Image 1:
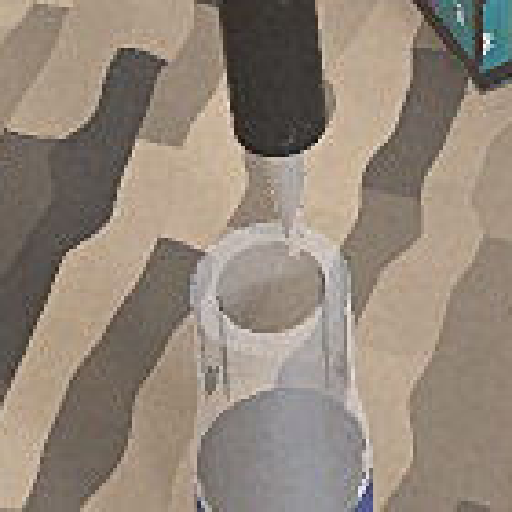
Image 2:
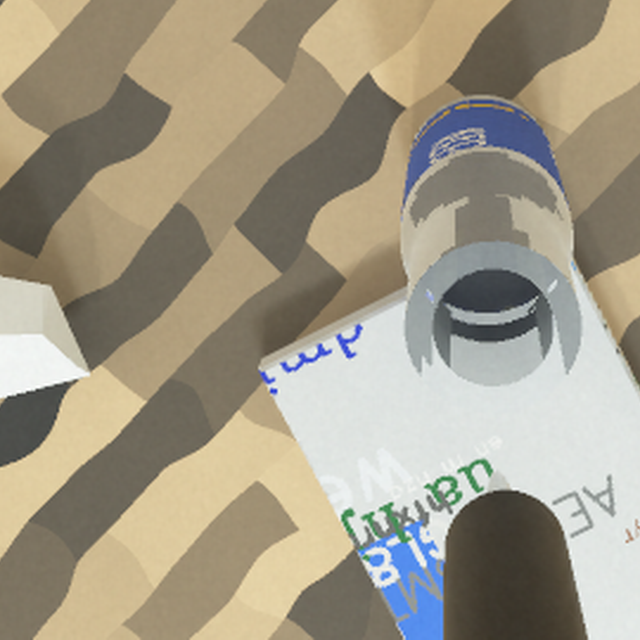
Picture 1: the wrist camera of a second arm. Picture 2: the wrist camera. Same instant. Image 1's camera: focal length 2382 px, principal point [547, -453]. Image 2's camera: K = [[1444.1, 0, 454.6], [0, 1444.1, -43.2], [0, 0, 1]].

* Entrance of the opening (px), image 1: [270, 286]
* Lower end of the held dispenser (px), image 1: [294, 252]
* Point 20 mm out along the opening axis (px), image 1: [264, 185]
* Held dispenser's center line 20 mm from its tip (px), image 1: [281, 127]
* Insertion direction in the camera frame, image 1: [-0.03, 0.81, 0.59]
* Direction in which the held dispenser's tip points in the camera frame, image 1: [0.03, 0.87, 0.49]
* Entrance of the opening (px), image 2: [493, 327]
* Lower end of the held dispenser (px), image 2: [497, 476]
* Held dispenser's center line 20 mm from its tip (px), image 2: [505, 549]
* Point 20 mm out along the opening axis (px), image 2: [498, 397]
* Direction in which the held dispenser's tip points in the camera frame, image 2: [-0.01, 0.03, 1.00]
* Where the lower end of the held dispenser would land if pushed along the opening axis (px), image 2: [492, 406]
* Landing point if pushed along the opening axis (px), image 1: [299, 342]
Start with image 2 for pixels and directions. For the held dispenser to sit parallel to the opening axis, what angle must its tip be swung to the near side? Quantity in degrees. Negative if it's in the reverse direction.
7
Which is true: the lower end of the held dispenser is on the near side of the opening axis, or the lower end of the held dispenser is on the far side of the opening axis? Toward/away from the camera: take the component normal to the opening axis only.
Far side
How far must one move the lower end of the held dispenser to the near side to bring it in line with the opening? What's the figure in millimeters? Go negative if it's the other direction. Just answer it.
9.3
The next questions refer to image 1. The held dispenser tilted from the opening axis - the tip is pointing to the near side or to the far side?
Near side
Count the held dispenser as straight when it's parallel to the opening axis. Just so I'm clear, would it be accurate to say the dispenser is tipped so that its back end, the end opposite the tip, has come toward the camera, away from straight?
No
